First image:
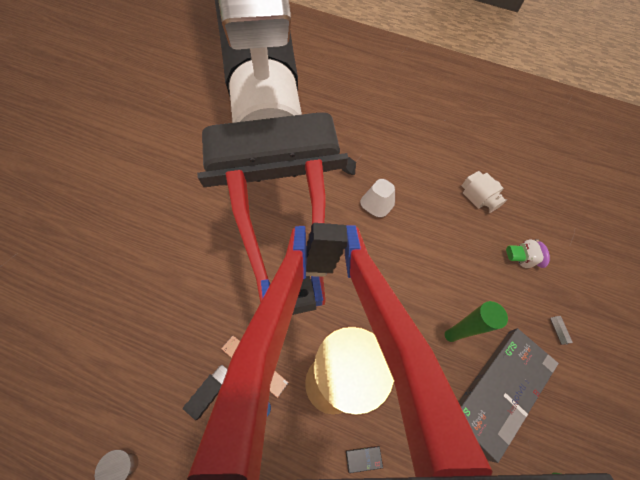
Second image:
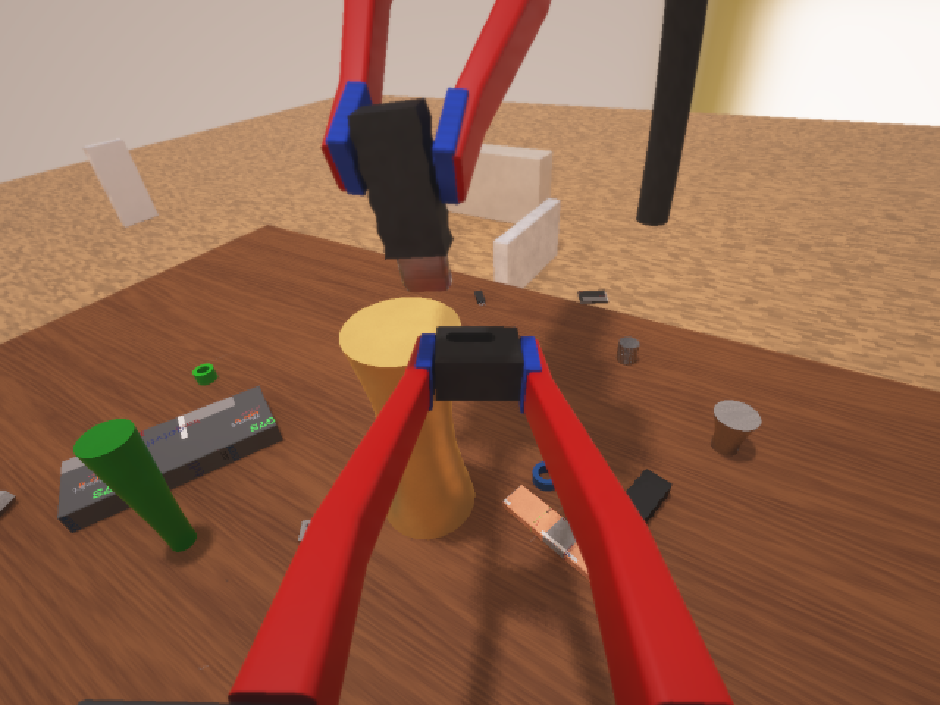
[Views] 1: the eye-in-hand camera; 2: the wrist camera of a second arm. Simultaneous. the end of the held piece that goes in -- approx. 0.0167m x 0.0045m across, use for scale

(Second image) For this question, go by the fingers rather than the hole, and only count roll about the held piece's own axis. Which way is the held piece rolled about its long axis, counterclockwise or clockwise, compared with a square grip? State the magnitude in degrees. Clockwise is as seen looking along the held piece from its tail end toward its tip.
0.2 degrees counterclockwise
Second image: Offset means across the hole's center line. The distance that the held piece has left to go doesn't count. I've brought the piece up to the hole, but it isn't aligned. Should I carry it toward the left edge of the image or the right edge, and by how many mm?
The right edge, 14.7 mm
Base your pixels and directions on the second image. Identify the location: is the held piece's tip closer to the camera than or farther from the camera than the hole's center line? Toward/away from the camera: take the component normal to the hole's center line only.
Closer
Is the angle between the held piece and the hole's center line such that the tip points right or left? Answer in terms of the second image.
Right
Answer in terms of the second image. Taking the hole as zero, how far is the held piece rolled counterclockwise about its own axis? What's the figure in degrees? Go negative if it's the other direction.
-11.5
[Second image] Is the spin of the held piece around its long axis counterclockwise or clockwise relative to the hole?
Clockwise
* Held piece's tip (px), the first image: [314, 273]
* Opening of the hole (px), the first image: [296, 294]
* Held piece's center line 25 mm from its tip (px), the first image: [320, 256]
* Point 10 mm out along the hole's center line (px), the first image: [295, 290]
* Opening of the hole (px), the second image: [470, 337]
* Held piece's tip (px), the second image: [429, 288]
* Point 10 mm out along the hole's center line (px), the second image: [471, 314]
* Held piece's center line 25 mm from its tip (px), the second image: [412, 215]
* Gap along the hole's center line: 22.5 mm
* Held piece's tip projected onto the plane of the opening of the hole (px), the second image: [430, 344]
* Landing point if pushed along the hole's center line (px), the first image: [314, 284]
